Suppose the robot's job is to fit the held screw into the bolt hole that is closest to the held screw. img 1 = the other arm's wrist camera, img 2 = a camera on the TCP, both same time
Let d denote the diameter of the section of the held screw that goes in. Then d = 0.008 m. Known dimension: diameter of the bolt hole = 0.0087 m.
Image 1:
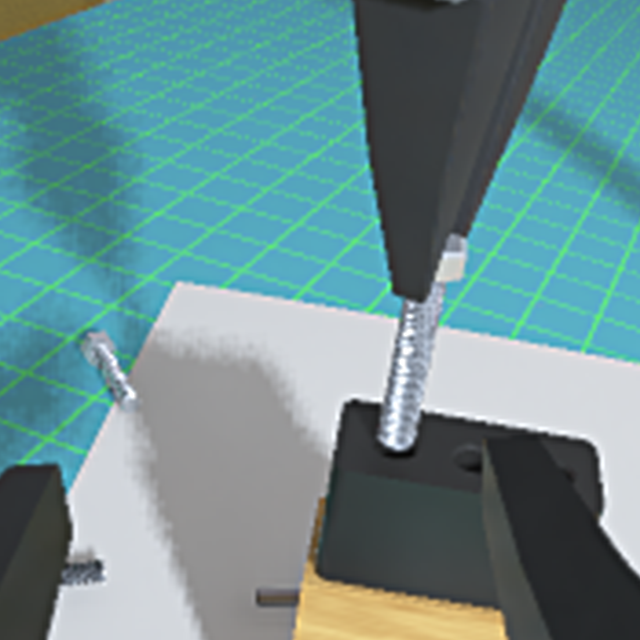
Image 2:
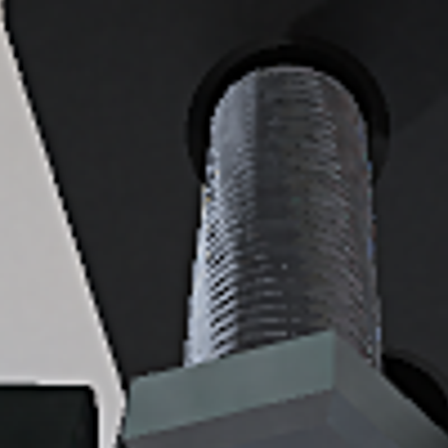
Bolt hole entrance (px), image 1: (395, 445)
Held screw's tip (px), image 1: (395, 438)
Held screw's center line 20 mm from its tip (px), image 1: (411, 359)
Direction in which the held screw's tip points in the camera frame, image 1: [-0.12, 0.80, 0.59]
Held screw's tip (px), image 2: (288, 137)
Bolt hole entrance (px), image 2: (288, 133)
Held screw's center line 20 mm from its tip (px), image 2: (284, 286)
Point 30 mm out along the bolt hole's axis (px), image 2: (285, 367)
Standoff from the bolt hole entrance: 2 mm
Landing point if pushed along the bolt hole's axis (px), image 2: (288, 127)
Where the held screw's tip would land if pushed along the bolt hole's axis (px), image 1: (394, 444)
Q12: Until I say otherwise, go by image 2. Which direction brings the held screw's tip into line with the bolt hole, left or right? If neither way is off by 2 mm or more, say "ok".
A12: ok
